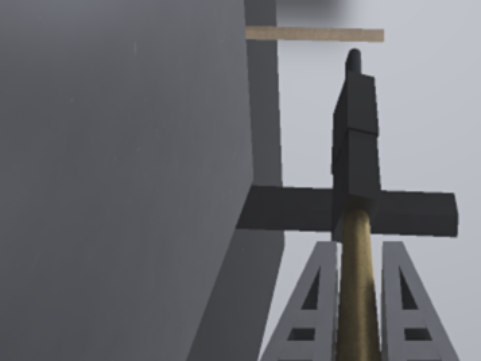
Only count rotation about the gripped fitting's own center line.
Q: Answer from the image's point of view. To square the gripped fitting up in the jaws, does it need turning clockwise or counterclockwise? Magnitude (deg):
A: 17° counterclockwise
